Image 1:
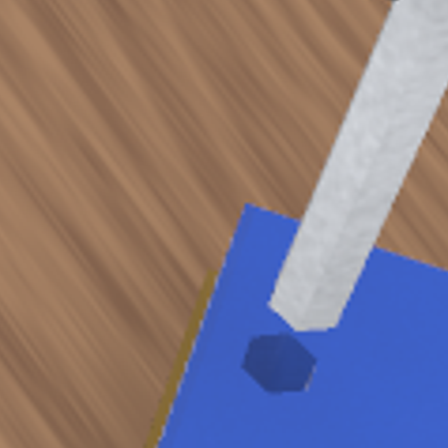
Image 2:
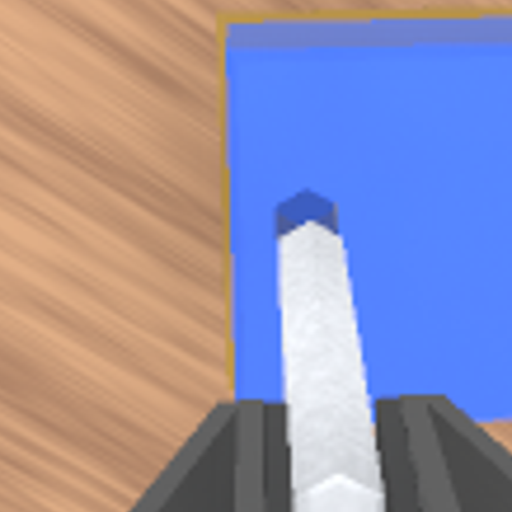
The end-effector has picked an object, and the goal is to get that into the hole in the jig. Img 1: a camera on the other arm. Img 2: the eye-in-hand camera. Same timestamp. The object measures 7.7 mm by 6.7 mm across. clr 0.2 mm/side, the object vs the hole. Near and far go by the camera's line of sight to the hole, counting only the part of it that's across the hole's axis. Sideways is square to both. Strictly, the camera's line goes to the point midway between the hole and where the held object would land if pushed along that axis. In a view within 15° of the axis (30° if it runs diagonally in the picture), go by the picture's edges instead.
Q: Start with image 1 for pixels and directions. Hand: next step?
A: It's lined up and straight, so guide it straight in.
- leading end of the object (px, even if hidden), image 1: (305, 304)
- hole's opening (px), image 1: (279, 363)
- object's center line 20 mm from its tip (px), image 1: (367, 163)
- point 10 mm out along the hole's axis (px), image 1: (307, 300)
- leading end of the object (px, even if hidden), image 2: (310, 254)
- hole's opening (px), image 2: (307, 222)
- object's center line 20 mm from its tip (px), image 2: (318, 335)
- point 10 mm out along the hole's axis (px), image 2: (310, 256)
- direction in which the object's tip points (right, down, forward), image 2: [-0.06, -0.23, 0.97]
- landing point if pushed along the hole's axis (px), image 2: (307, 222)
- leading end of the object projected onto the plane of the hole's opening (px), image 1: (279, 363)
